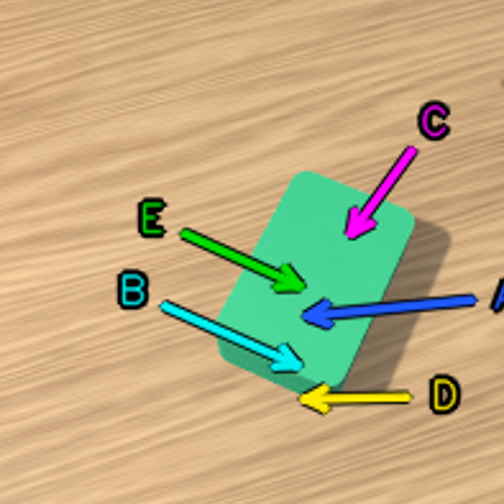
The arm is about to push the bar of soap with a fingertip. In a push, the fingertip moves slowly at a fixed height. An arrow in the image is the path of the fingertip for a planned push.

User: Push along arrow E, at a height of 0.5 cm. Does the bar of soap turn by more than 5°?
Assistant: No.

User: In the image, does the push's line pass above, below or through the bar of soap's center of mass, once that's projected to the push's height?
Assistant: Through it

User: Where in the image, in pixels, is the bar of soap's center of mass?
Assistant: (315, 285)

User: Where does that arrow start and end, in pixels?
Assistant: From (184, 233) to (299, 286)
